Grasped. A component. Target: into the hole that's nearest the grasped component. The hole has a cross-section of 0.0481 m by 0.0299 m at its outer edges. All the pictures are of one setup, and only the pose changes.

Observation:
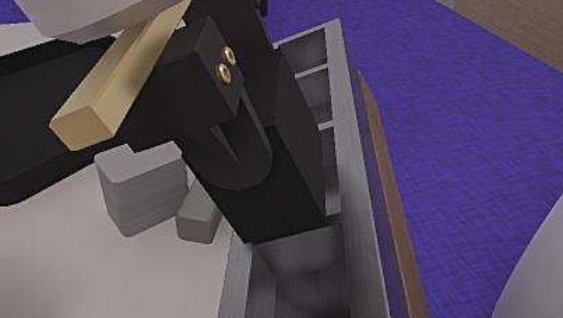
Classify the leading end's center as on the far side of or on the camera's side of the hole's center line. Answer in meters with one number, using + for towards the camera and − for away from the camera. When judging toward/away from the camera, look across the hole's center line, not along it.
0.0033
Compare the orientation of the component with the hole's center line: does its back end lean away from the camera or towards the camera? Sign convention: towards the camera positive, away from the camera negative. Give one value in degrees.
1
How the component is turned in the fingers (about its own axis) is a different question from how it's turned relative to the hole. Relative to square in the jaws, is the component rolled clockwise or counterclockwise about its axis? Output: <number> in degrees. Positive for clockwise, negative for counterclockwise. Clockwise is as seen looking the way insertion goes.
0

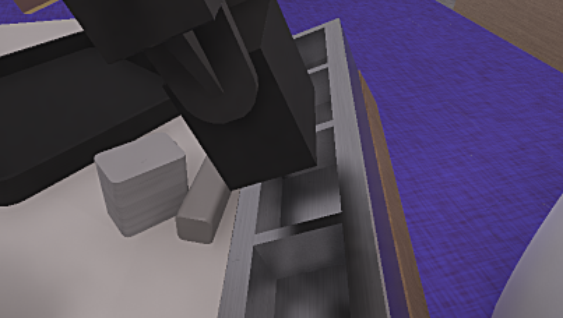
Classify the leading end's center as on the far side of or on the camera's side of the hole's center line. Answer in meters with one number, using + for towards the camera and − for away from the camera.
0.0000
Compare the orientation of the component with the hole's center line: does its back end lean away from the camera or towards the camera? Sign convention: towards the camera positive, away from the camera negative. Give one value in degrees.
0
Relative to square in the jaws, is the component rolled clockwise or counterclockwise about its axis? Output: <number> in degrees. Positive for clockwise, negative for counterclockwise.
0

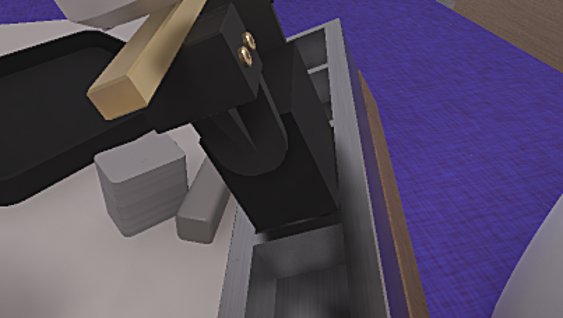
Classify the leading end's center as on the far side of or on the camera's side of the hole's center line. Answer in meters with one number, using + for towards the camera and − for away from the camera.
0.0000
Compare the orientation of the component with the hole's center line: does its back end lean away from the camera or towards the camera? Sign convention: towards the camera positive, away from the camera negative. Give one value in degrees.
0
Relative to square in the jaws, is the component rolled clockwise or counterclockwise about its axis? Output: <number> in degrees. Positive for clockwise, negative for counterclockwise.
0

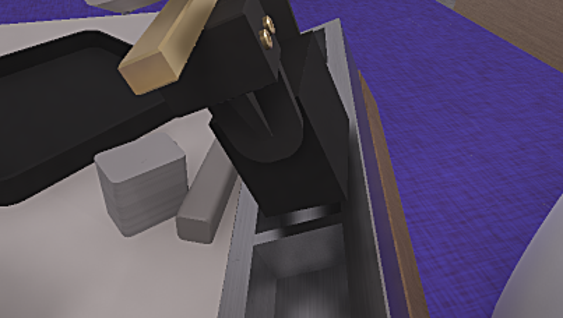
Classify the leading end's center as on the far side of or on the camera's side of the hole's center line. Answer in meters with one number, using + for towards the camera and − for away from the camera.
-0.0005
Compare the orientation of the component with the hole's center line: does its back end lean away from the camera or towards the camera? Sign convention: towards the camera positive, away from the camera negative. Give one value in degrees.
-2
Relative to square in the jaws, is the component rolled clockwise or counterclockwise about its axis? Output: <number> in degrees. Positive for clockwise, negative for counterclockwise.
5

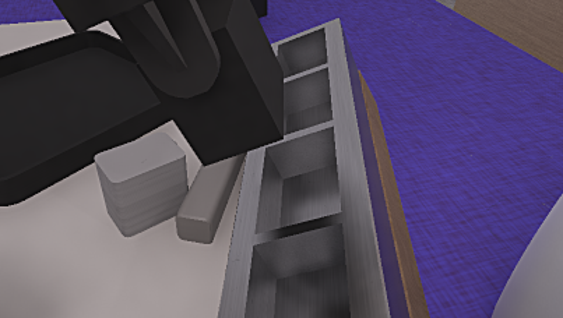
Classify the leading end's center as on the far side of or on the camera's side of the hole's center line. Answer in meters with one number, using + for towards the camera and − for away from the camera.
-0.0140
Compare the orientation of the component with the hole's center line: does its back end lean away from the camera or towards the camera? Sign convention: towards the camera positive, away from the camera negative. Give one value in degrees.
0
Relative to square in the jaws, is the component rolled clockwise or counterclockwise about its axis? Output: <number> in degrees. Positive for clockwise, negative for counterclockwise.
-2

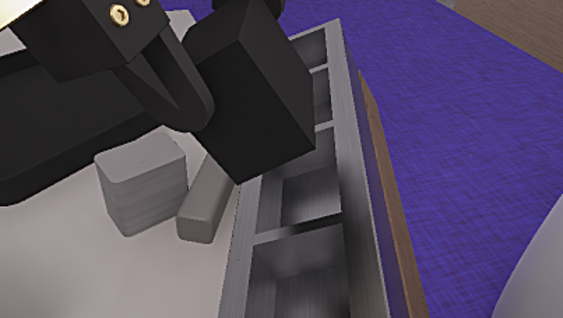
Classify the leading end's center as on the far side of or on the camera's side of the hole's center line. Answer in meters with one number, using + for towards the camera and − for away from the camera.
-0.0029
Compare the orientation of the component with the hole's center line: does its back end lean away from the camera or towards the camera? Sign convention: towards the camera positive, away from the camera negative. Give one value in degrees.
-3
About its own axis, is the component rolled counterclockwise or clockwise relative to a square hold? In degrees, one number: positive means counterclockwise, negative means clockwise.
21

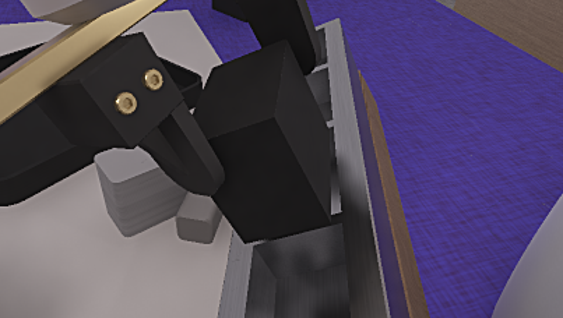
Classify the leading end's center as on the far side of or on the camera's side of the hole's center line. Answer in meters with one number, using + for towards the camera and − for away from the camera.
0.0093
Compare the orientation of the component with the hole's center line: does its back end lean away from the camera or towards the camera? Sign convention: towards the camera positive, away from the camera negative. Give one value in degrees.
0
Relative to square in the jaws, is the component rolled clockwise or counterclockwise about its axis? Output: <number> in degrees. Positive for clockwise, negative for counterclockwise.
-28

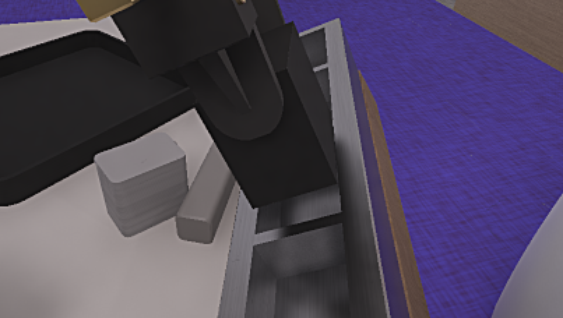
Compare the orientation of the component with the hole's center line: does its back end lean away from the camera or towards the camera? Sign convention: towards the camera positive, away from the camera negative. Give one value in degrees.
-5
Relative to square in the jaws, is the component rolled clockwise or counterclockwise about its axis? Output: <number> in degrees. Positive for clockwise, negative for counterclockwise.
0
